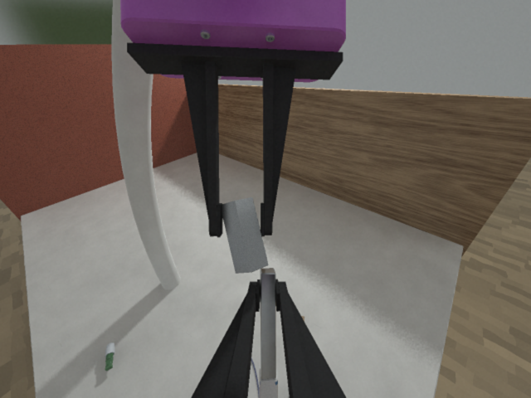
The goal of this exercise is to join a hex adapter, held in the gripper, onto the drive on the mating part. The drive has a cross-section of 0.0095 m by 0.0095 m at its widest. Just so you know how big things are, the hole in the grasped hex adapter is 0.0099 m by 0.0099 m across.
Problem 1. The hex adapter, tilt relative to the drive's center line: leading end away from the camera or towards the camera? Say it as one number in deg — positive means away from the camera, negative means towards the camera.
-5
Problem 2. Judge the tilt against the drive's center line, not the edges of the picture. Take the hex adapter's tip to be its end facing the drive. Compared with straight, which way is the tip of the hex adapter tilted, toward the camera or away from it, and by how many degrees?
Toward the camera, 5°
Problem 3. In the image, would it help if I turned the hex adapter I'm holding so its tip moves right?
No
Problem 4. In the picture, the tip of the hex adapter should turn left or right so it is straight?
left
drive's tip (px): (267, 270)
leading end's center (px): (252, 266)
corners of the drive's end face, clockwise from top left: (261, 268), (273, 267), (274, 272), (261, 273)
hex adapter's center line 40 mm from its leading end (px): (238, 205)
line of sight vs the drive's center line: 69°
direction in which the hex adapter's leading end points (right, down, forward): [0.24, 0.97, -0.06]
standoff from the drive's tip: 2.9 mm
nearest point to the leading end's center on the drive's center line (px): (267, 265)
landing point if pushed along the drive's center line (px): (252, 271)
